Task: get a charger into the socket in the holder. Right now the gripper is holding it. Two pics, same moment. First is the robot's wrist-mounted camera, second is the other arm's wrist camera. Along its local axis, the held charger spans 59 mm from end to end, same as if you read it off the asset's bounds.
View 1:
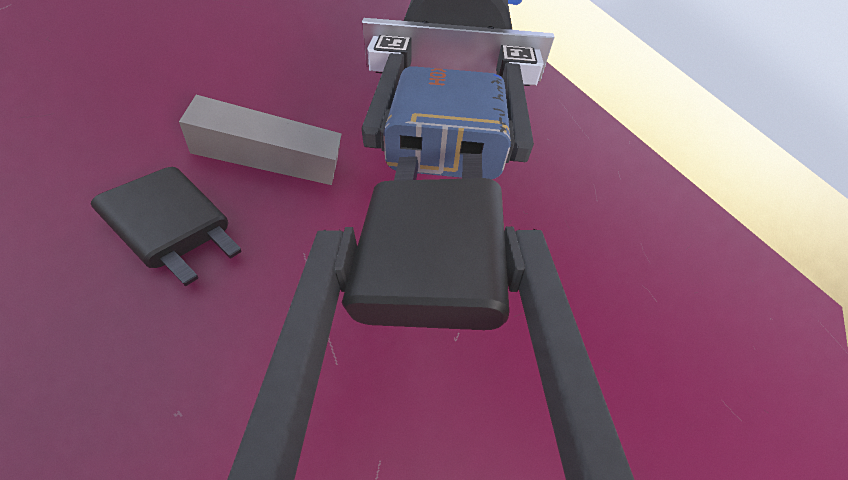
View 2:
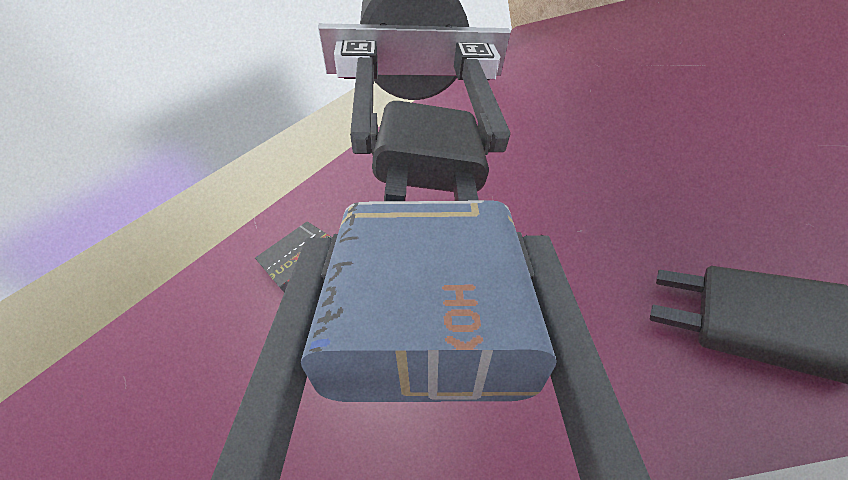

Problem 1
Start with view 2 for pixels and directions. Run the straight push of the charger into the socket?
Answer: No. Roll the charger 9 degrees clockwise, as seen from its back end. Then guide it straight in.
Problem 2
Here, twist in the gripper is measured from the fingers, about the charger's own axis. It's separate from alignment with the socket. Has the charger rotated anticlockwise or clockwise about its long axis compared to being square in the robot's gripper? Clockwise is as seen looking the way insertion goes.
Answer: anticlockwise
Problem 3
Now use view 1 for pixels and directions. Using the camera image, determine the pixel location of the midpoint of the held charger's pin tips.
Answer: (440, 159)
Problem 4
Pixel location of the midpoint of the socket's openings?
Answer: (441, 145)
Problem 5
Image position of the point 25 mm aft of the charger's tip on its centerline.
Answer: (434, 212)
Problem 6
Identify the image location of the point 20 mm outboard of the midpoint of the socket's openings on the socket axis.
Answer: (436, 183)
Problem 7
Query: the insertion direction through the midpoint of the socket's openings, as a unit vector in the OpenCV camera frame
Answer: [0.10, -0.79, 0.61]
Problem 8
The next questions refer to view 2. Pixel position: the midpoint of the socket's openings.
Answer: (432, 221)
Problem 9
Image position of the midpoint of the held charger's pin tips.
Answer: (431, 203)
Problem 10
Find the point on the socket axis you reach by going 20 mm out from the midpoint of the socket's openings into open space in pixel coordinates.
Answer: (431, 182)
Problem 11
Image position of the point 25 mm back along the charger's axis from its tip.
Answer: (430, 161)
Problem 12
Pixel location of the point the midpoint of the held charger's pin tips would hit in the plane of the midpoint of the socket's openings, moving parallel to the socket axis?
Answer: (432, 220)
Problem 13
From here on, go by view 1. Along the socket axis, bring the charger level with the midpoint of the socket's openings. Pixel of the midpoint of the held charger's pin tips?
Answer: (441, 145)
